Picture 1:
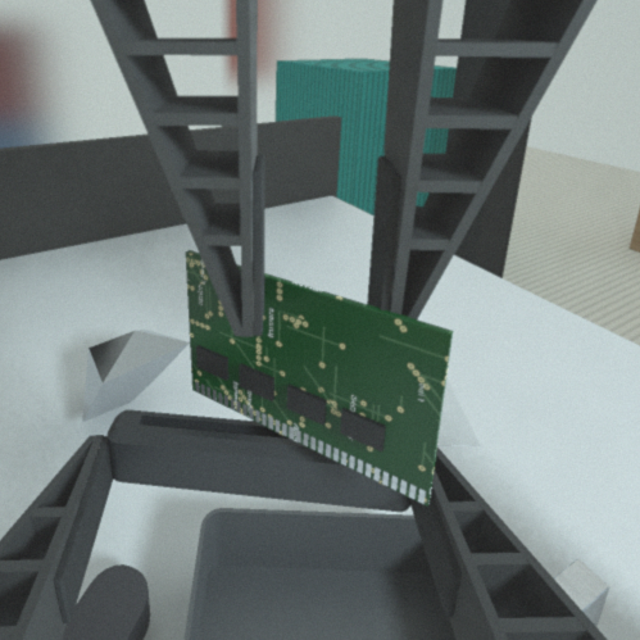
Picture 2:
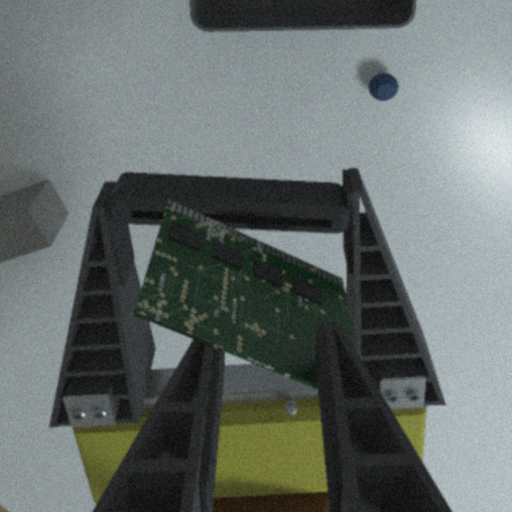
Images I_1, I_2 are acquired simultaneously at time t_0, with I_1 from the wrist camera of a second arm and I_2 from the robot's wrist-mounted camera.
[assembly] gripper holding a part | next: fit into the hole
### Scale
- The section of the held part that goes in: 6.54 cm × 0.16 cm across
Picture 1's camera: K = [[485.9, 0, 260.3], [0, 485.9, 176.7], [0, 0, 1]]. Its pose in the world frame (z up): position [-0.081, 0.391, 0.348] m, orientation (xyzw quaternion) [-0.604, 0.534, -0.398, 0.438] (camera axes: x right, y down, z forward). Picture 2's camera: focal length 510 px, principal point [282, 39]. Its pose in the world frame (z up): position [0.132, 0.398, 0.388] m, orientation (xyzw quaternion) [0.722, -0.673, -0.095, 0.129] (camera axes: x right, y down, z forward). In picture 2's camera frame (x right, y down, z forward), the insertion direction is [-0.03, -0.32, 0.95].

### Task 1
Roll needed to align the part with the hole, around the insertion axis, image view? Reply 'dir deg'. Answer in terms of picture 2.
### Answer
ccw 26
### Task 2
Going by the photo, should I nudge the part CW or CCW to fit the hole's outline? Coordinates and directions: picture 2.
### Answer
Nudge it 26° CCW.
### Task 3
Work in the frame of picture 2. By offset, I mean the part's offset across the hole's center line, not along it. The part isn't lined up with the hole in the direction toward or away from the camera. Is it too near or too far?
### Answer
Too far
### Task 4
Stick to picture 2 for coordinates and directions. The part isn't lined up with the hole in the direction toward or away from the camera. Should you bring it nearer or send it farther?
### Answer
Nearer
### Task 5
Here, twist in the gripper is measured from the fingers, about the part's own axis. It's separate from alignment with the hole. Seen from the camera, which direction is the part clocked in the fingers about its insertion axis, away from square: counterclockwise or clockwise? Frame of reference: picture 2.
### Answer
clockwise
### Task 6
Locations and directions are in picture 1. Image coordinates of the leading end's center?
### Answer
[295, 438]
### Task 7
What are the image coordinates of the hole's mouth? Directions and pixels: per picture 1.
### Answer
[262, 431]
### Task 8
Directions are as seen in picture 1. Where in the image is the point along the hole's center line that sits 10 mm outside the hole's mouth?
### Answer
[262, 400]
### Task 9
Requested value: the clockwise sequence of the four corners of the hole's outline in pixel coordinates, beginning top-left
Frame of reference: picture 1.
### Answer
[142, 415], [390, 437], [392, 448], [138, 424]
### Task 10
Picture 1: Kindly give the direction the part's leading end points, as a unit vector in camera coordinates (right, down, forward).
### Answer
[0.00, 0.95, 0.30]
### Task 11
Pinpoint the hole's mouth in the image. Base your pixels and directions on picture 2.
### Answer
[232, 219]
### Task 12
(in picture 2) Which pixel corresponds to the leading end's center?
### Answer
[257, 241]
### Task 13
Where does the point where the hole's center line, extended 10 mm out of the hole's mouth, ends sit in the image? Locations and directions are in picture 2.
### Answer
[230, 239]
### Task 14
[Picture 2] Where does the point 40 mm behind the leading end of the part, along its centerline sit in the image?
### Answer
[254, 349]
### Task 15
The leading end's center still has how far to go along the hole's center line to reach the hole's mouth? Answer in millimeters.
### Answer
4 mm
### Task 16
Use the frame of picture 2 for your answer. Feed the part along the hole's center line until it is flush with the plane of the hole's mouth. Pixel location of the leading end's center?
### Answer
[258, 233]
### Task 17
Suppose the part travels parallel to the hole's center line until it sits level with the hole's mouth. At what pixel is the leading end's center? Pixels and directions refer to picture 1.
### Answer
[295, 451]
